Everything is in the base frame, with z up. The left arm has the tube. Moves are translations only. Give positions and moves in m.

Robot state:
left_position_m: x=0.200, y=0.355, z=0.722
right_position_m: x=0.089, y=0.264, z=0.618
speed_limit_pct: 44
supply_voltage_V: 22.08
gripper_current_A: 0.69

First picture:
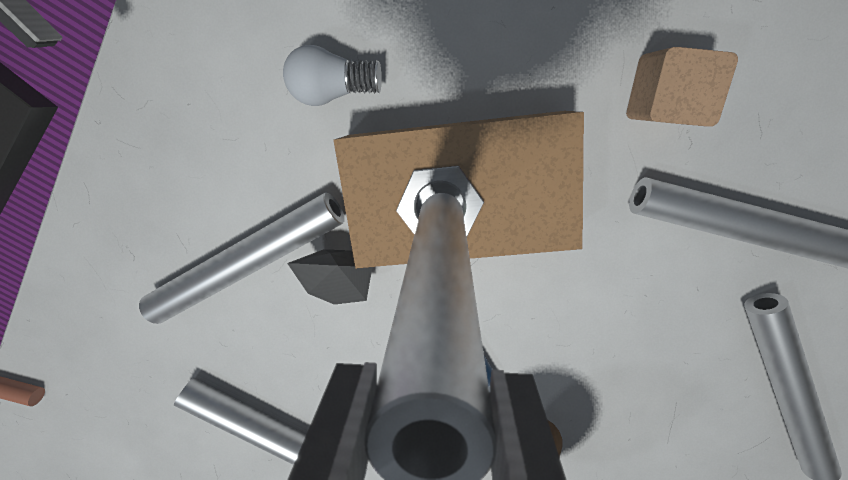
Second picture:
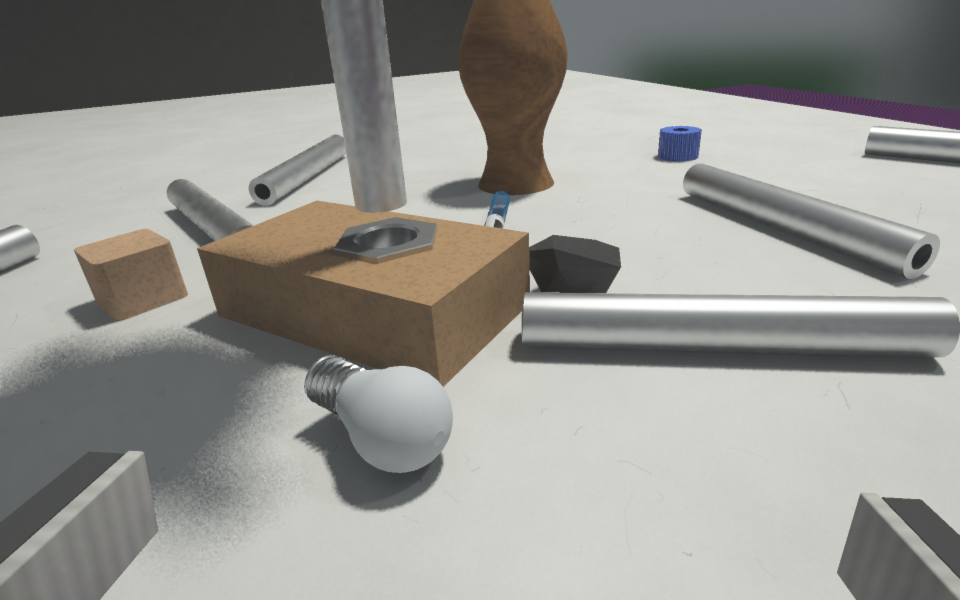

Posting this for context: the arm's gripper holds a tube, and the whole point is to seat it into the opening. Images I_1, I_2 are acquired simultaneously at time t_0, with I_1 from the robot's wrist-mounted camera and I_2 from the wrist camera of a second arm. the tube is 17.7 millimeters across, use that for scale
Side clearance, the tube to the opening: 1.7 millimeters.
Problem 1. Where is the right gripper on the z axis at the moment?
0.618 m
